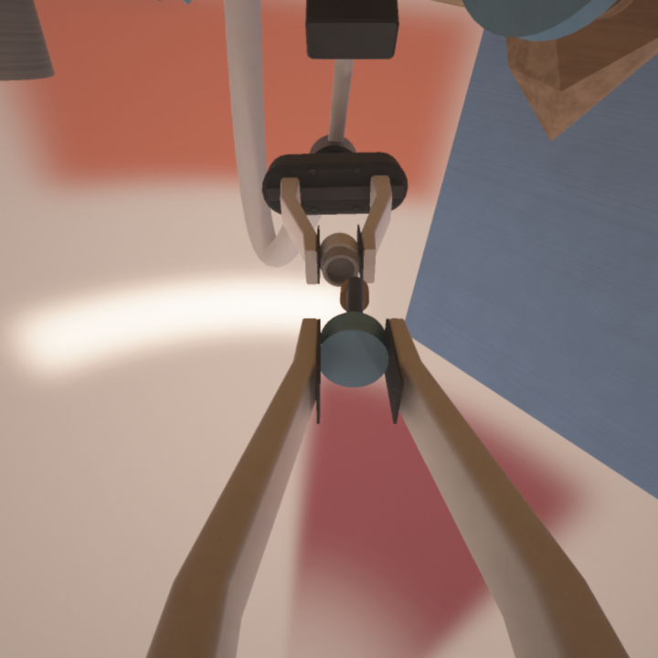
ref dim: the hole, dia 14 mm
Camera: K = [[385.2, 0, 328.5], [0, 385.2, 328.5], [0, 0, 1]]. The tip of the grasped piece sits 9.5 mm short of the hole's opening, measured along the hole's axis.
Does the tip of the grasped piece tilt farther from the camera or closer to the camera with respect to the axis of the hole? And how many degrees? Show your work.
If it were straight, the grasped piece would be seen about 30° from end-on
It's seen about 27° from end-on
Its back end leans 30 - 27 = 3° closer to the camera, so its tip points farther from the camera
=> Farther, 3°
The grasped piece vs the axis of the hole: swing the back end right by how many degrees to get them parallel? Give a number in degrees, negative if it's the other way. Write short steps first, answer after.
Tip at (354,289)
50 mm back along its center line: (352,350)
If it were straight, that would be at (362,356)
The difference has a component of 9.4 px left
At about 2.68 px/mm, that's 9.4 / 2.68 = 3.5 mm
Its back end leans asin(3.5 / 50) = 4° that way, so its tip points right
=> 4
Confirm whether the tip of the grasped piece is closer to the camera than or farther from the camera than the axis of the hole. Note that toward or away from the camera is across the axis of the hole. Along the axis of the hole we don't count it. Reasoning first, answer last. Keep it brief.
Tip at (354,289), hole at (340,271)
Gap along the axis ≈ 9.5 mm
Pushed straight in, it lands at (353,280)
Its miss has a component of 10.1 px farther from the camera
Scale that way ≈ 1.79 px/mm
Offset = 10.1 / 1.79 = 5.6 mm
=> Farther
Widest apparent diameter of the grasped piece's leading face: 27 px
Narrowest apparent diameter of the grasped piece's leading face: 24 px
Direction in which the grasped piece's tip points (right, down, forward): [0.07, -0.54, 0.84]
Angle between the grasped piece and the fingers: 6°
